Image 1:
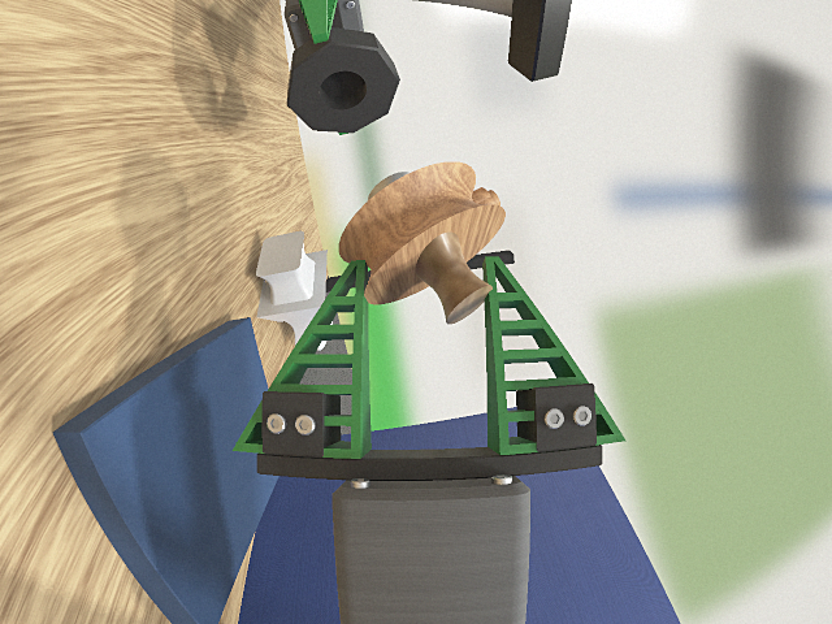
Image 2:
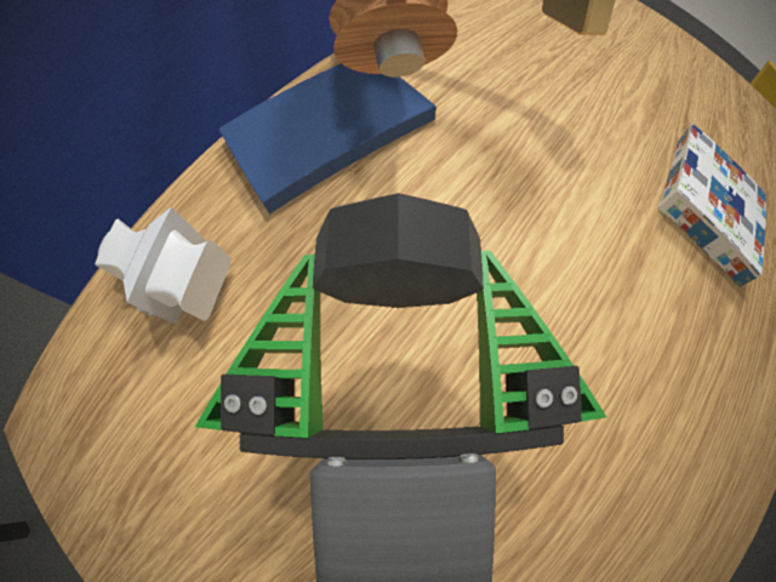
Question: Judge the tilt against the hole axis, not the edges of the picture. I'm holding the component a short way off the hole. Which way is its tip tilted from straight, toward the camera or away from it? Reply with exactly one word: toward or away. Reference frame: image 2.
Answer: away
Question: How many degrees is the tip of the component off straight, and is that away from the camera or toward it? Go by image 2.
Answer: 19°, away from the camera
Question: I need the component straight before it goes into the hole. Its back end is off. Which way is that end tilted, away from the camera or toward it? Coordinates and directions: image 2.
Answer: Toward the camera.
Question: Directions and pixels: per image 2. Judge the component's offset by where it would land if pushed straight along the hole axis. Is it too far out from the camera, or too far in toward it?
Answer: Too far in toward the camera, 11 mm.
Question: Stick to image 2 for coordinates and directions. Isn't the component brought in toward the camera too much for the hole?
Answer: Yes
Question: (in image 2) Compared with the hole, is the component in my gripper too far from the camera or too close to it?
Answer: It's too close to the camera.
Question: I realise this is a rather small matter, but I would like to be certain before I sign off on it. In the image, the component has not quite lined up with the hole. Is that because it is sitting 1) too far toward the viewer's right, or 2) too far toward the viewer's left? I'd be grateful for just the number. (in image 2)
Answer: 1
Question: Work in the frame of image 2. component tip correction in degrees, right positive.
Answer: -10
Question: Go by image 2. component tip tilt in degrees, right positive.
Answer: 10
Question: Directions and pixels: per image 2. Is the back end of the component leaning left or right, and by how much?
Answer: Left, 10°
